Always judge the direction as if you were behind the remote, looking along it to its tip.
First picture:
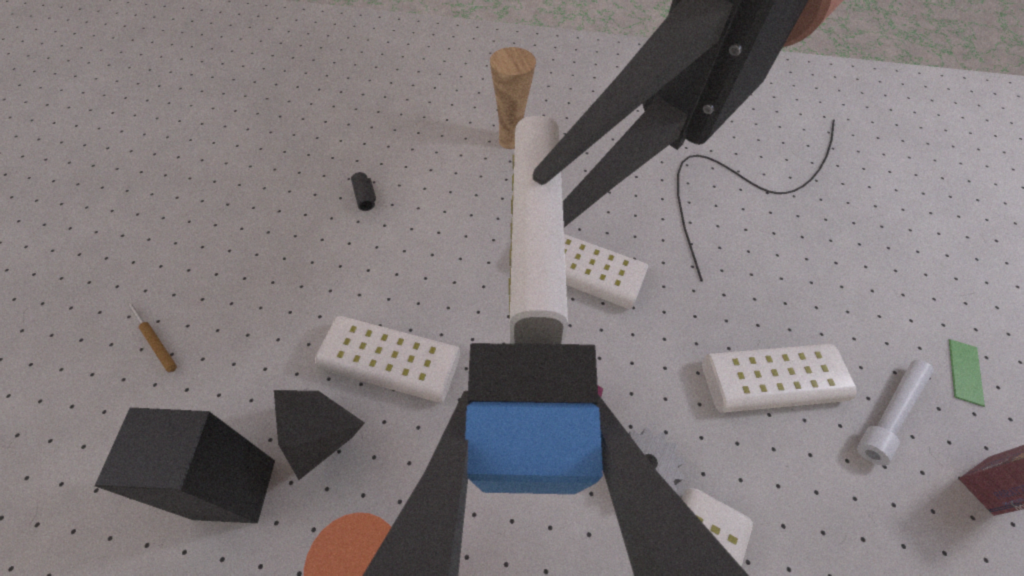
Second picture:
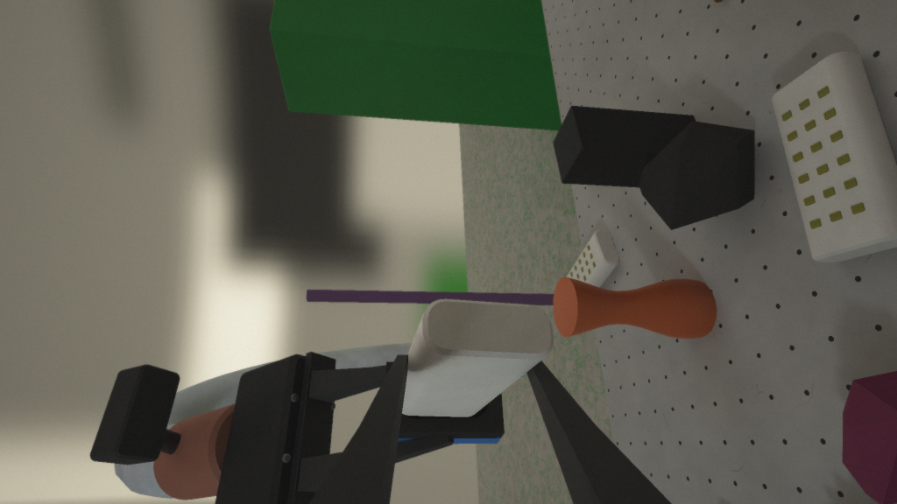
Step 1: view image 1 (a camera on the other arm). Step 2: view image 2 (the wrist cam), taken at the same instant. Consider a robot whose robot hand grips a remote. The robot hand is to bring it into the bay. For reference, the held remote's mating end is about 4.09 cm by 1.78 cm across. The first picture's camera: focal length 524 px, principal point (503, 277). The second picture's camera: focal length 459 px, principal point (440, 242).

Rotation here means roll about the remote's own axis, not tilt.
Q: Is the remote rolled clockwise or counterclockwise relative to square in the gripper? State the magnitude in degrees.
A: 0 degrees
